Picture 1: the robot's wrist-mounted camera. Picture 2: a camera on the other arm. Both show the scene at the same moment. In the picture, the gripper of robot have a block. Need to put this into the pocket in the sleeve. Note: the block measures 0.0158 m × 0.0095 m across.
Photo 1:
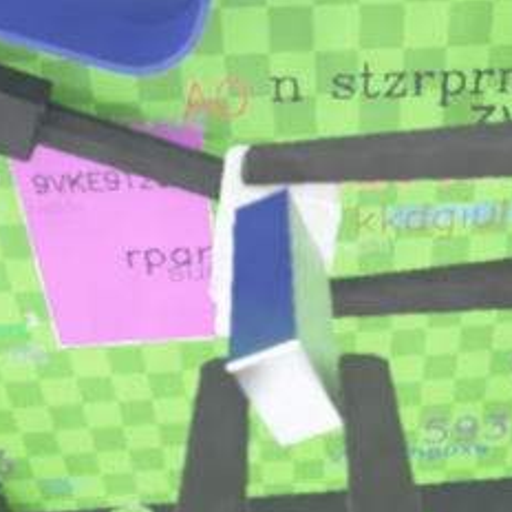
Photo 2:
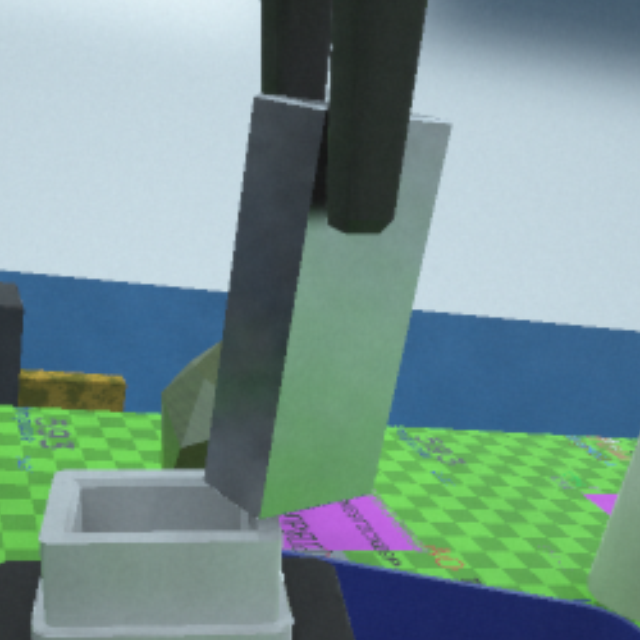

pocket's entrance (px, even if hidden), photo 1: [272, 292]
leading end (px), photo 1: [280, 235]
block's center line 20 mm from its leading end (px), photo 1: [284, 310]
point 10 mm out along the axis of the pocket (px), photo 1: [272, 332]
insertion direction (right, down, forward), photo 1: [-0.06, -0.70, 0.71]
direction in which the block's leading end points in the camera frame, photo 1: [-0.09, -0.62, 0.78]
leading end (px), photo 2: [288, 489]
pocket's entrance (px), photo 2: [161, 503]
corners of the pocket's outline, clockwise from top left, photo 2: [80, 481], [242, 480], [251, 527], [71, 529]
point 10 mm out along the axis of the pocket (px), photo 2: [161, 413]
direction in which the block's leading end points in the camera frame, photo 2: [-0.13, 0.89, 0.44]
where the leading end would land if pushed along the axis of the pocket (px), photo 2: [288, 499]
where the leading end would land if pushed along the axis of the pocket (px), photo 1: [280, 231]
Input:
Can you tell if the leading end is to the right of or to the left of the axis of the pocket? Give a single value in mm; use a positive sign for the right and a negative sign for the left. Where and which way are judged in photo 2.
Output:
13.4
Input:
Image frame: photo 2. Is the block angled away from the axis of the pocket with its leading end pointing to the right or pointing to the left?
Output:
left
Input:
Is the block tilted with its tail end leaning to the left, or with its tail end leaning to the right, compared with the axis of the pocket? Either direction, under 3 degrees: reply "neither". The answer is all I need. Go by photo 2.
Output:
right
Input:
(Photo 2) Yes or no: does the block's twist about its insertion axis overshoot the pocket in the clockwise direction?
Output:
No
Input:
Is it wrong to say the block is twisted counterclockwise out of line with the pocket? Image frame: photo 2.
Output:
No
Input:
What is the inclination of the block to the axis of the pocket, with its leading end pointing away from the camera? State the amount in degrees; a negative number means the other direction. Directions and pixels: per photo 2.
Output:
0
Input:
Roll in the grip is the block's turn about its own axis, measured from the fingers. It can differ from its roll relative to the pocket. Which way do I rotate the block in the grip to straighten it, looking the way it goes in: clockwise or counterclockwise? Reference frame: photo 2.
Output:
clockwise
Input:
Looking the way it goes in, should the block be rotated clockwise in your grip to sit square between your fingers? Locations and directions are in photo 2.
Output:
Yes
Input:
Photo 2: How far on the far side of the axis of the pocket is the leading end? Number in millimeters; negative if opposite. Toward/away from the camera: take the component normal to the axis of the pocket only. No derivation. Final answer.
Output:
1.8
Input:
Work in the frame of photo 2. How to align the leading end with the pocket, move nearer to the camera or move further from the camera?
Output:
nearer
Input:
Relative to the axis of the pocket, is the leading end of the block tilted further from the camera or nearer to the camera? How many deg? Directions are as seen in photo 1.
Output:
6 degrees further
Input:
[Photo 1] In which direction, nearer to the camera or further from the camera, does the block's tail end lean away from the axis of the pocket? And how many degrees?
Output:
6 degrees nearer
